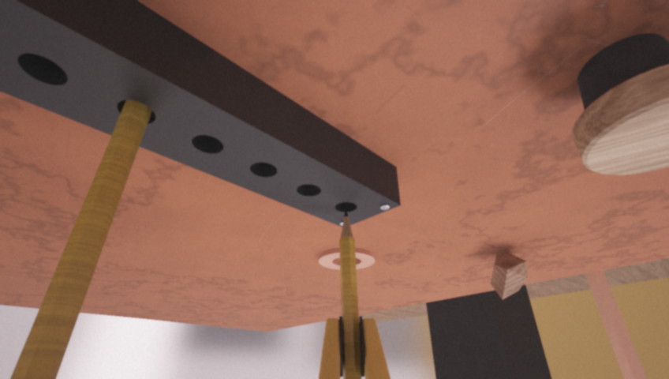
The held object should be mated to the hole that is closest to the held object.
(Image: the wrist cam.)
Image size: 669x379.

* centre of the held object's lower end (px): (345, 210)
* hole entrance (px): (346, 207)
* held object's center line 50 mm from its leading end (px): (349, 315)
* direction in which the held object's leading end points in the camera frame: [-0.02, -0.88, 0.48]
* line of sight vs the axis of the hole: 63°
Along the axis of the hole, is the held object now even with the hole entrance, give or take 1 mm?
yes
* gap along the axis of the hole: 0.2 mm
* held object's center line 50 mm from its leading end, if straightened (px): (347, 315)
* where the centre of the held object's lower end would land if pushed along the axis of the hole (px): (345, 210)
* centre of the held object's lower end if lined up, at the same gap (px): (346, 207)
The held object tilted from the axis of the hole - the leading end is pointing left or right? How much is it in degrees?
left, 1°
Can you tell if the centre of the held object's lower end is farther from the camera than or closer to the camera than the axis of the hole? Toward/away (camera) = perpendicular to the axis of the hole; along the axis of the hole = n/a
farther
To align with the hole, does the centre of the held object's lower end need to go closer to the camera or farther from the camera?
closer
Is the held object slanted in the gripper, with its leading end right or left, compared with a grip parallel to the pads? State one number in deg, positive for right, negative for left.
-1
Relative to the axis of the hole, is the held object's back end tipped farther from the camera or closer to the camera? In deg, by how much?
farther, 1°
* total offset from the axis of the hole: 3.2 mm
